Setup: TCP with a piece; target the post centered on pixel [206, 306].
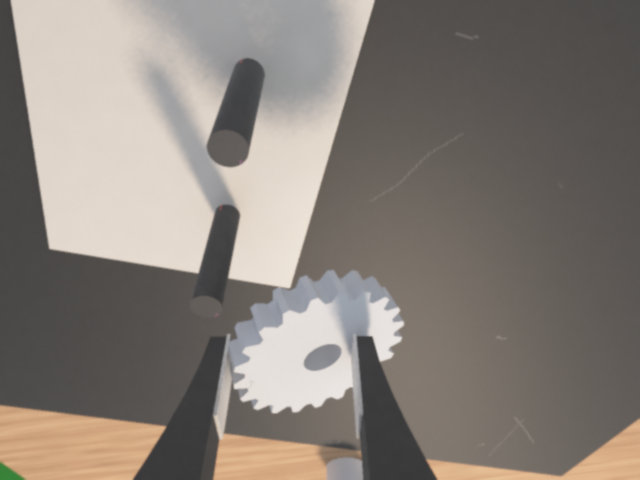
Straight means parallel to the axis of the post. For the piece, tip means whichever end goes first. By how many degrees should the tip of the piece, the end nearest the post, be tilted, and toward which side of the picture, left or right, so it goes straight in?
20° to the right
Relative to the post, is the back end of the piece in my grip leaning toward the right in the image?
Yes
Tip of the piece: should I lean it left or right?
Right.
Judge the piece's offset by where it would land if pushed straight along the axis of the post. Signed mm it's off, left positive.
-30.4 mm
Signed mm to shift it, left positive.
30.4 mm
